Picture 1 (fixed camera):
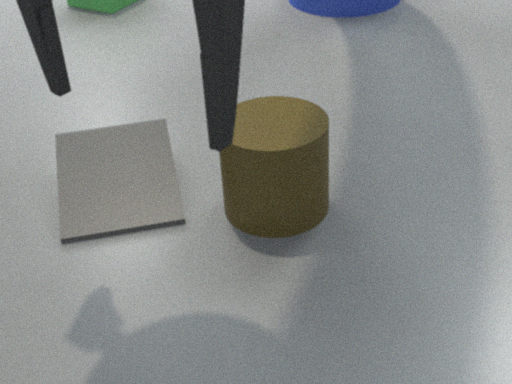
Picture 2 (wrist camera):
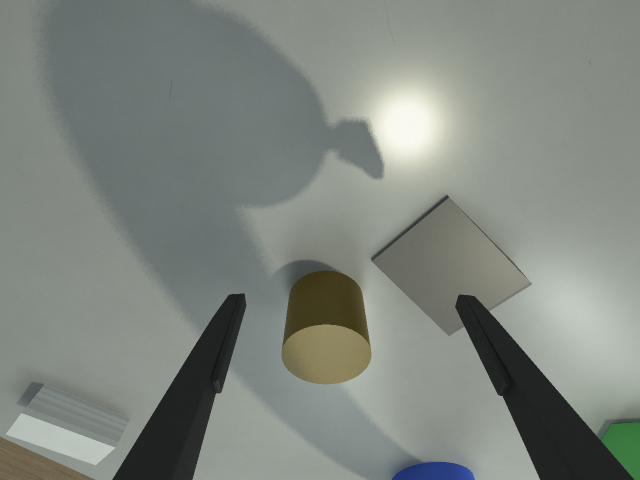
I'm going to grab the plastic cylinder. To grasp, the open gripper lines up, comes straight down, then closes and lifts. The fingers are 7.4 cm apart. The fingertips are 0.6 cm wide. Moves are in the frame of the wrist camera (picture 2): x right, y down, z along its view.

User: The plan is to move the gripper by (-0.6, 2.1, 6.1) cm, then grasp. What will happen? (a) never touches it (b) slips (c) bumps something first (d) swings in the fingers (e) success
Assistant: b

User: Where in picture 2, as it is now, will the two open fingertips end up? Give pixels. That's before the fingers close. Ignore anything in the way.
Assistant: (260, 316) and (398, 317)

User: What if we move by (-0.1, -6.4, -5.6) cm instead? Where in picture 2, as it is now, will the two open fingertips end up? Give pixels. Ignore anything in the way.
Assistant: (170, 3) and (581, 2)

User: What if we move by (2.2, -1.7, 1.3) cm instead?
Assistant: (310, 250) and (499, 251)

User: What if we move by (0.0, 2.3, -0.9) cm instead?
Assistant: (239, 373) and (468, 375)
